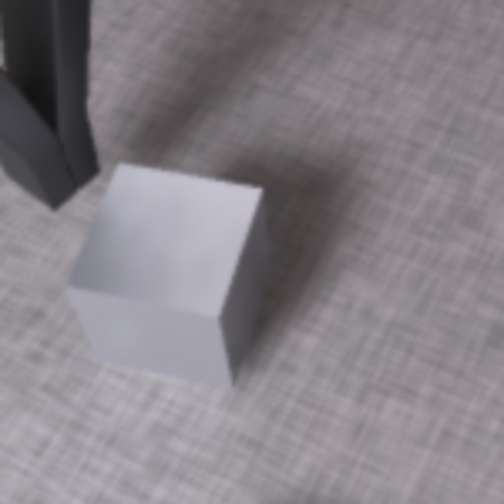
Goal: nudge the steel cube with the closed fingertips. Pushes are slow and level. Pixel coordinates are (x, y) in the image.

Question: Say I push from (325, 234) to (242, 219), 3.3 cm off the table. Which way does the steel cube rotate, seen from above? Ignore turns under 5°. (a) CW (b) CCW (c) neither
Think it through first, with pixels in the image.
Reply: In the image, it goes mostly left.
The center of mass is at (176, 277). Projected to the push's height, it's at (171, 258).
The push's line passes above the center of mass.
Pushing left, above the center of mass, turns it counterclockwise.
Answer: b
